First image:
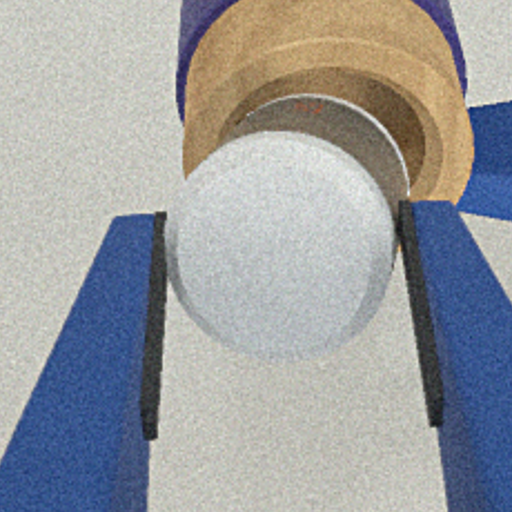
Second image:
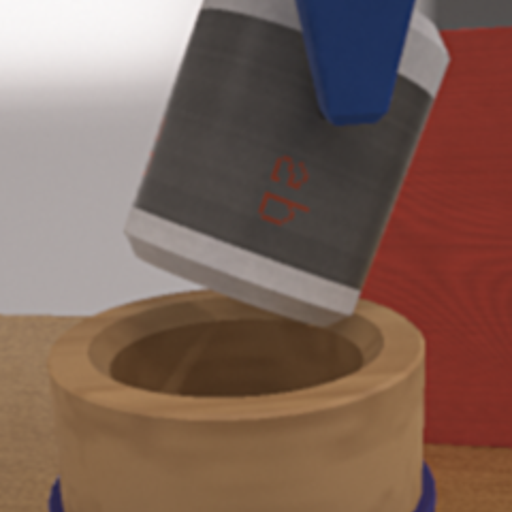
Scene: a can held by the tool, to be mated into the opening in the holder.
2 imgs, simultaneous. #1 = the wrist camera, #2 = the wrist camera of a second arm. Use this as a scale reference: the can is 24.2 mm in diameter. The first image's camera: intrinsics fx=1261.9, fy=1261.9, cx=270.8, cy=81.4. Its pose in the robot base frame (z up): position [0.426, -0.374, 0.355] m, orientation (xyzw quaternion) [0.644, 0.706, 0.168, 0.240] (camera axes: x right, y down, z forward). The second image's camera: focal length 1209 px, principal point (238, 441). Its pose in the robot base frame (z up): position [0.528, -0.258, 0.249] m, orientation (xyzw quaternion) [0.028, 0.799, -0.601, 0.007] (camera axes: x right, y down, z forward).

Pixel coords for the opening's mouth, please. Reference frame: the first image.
(328, 162)
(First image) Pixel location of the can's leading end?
(313, 185)
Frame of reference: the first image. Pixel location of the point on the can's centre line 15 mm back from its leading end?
(295, 218)
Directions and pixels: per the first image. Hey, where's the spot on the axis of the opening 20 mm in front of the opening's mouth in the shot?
(338, 268)
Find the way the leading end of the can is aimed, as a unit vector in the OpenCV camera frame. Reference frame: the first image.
[0.17, -0.17, 0.97]
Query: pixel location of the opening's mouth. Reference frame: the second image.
(235, 341)
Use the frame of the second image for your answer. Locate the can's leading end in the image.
(231, 290)
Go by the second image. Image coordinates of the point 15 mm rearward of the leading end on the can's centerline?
(283, 146)
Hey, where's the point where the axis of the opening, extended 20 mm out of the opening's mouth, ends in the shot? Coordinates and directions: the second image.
(226, 139)
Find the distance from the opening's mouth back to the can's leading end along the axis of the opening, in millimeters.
4.6
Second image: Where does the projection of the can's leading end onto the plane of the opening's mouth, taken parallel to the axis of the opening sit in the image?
(233, 334)
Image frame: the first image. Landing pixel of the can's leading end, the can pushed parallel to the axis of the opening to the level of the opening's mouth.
(311, 163)
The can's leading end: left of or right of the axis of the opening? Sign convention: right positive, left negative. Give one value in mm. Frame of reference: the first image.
-2.1
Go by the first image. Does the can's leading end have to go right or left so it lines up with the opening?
Right
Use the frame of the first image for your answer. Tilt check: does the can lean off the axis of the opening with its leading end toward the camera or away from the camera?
Away
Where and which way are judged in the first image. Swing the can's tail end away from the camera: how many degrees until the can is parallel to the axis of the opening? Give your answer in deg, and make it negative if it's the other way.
24.9
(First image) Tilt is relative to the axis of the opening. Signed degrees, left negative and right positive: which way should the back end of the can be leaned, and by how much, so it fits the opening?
+8.9°
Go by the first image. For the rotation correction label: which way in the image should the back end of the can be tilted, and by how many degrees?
Right, 8.9°
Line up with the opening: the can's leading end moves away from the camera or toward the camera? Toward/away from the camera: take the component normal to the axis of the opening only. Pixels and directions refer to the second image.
Toward
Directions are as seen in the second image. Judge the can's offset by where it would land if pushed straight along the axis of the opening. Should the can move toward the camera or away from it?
toward
